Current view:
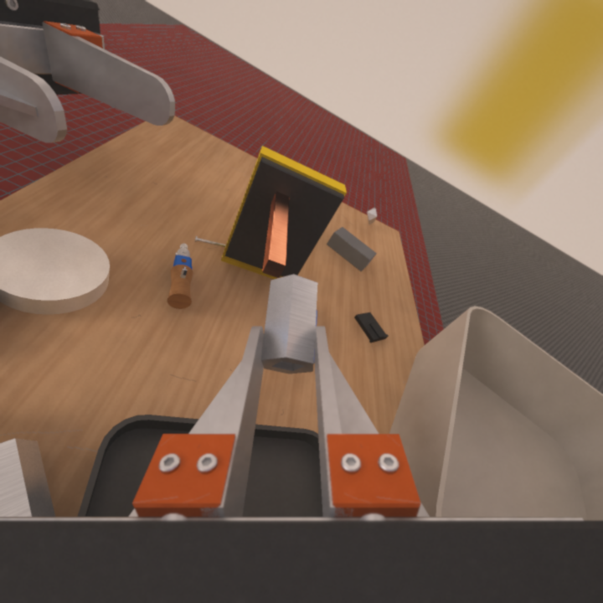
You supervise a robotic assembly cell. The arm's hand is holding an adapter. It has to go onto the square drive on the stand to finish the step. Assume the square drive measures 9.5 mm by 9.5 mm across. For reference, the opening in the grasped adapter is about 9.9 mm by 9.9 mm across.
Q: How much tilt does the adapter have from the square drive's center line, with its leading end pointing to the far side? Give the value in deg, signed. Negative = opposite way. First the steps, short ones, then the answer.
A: If it were straight, the adapter would be seen about 42° from end-on
It's seen about 60° from end-on
Its tail end leans 60 - 42 = 18° to the far side, so its leading end points to the near side
Answer: -18
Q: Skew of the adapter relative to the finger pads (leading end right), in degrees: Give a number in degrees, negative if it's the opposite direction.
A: 4
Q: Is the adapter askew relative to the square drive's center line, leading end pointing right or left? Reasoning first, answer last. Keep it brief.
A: Leading end at (294, 287)
30 mm back along its center line: (288, 352)
If it were straight, that would be at (293, 341)
The difference has a component of 3.3 px left
At about 2.57 px/mm, that's 3.3 / 2.57 = 1.3 mm
Its tail end leans asin(1.3 / 30) = 2° that way, so its leading end points right
Answer: Right
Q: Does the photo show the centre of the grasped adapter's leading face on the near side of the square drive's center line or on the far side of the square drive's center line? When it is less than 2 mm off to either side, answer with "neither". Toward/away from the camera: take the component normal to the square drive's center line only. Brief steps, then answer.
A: Leading end at (294, 287), square drive at (273, 269)
Gap along the axis ≈ 24.0 mm
Pushed straight on, it lands at (295, 255)
Its miss has a component of 15.3 px to the near side
Scale that way ≈ 1.58 px/mm
Offset = 15.3 / 1.58 = 9.7 mm
Answer: Near side
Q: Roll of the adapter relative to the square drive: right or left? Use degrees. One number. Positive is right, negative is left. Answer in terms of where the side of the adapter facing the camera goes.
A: 5
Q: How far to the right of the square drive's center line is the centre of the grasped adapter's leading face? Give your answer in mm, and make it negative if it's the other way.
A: 10.3
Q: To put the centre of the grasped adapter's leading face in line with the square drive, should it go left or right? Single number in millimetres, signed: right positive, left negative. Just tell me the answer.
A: -10.3
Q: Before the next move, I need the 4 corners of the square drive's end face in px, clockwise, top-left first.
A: (268, 259), (286, 265), (278, 278), (261, 272)
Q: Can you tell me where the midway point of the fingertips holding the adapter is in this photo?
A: (289, 338)
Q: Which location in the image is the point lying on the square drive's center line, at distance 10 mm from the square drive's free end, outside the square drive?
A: (272, 281)
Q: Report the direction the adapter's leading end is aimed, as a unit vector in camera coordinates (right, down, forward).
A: [0.07, -0.89, 0.45]
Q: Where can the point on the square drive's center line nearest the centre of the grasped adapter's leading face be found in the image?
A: (270, 302)
